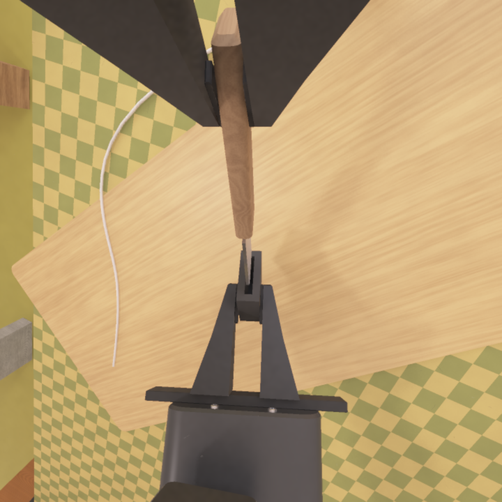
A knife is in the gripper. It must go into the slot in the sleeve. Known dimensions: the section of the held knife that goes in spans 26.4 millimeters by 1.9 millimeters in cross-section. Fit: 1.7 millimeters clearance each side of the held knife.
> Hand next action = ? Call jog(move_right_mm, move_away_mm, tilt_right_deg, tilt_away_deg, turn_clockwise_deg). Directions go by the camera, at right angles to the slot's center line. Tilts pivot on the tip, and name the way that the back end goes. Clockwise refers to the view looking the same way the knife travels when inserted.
jog(0.0, 0.0, 0, 0, 0)
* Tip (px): (249, 273)
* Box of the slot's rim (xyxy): [244, 256, 254, 294]
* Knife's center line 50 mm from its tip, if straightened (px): (245, 225)
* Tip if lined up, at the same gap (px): (249, 273)
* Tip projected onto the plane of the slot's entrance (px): (249, 274)
